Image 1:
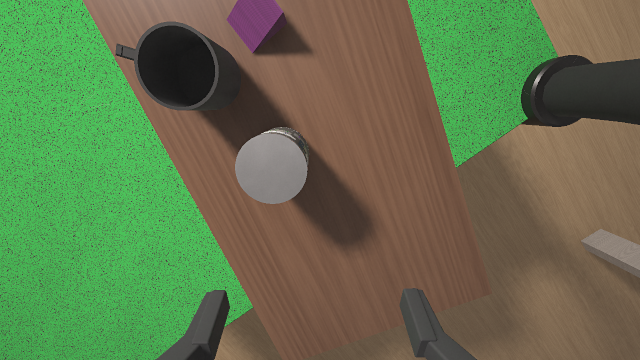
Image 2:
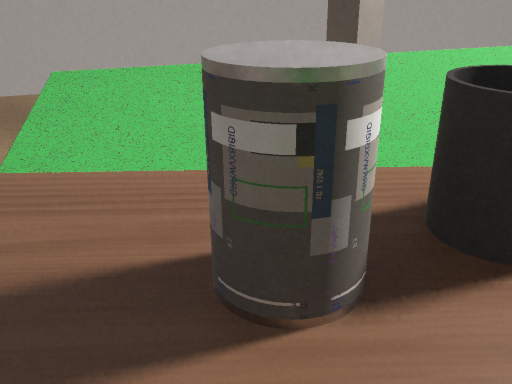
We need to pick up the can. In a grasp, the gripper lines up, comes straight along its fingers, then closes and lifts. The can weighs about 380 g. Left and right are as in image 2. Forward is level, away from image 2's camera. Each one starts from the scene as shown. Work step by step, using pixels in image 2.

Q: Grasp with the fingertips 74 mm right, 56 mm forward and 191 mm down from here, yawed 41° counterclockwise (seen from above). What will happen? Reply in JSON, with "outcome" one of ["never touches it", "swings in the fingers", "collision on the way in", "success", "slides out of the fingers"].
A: Open fingertips: [316, 85] and [410, 126]
Their height above the table: 83 mm
Way in: clear.
The fingers overlap it by 29 mm from their tips.
They meet a corner or a slope.
That's too steep for friction to hold.
Answer: {"outcome": "slides out of the fingers"}

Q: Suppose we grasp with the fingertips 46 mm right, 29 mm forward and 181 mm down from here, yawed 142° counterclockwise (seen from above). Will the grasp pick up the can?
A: Open fingertips: [211, 109] and [377, 84]
Their height above the table: 93 mm
Way in: clear.
The fingers overlap it by 19 mm from their tips.
Width at the pads: 73 mm
Once gripped, the pads press on it head-on.
Weight: about 380 g
Center of mass: [290, 177]
The pads can hold that.
Answer: Yes

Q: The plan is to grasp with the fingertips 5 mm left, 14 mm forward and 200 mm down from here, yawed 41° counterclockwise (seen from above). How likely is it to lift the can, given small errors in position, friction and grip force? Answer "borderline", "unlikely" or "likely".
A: Open fingertips: [160, 126] and [202, 194]
Their height above the table: 73 mm
Way in: clear.
Between the pads: nothing. They close 9 mm to the side of it.
Answer: unlikely
